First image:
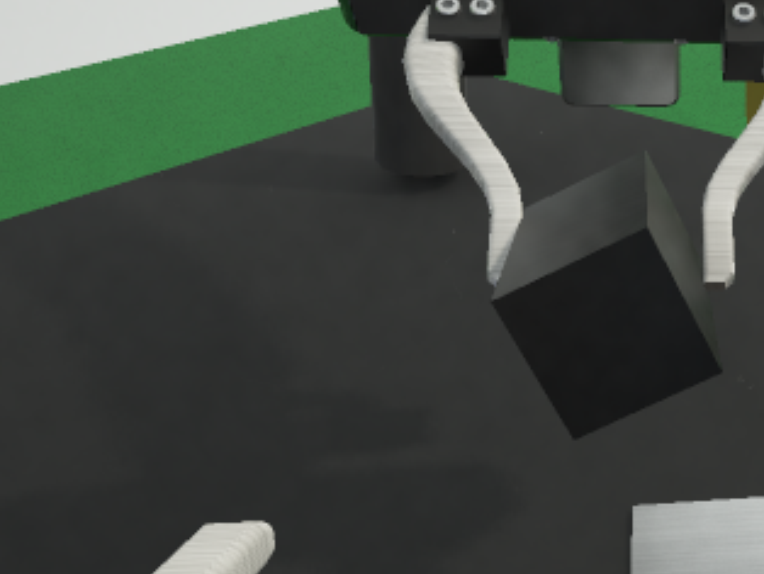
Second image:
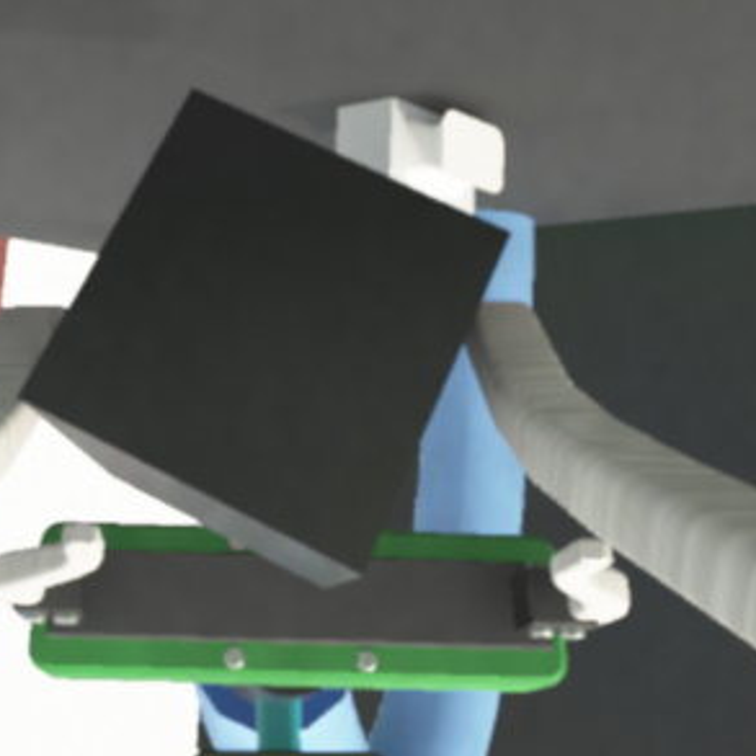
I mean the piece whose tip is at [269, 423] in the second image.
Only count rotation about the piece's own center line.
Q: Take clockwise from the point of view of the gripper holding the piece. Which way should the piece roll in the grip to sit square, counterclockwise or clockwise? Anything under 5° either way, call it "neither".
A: counterclockwise
